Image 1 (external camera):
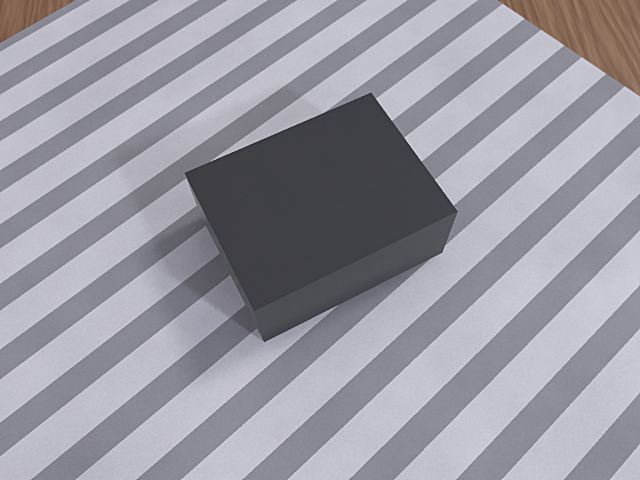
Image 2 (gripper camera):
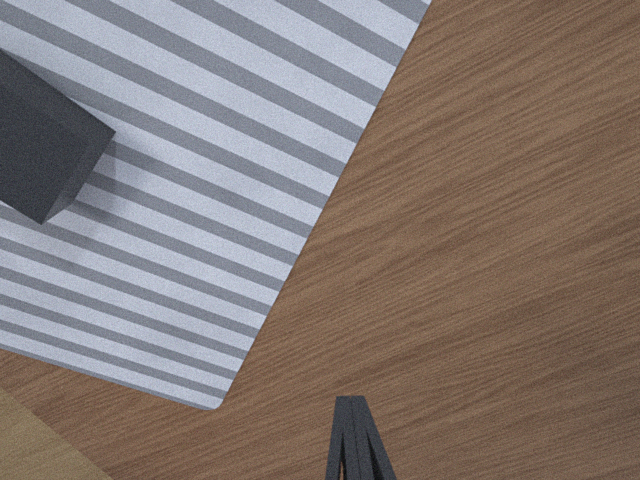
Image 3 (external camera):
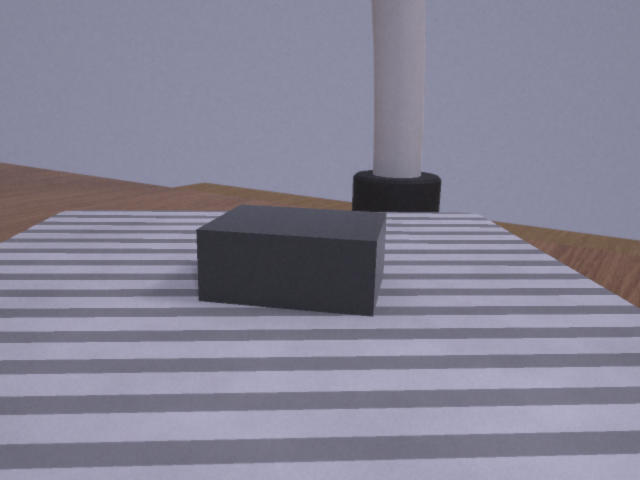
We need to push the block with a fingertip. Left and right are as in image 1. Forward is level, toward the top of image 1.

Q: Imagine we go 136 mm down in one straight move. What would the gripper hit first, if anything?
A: Nothing
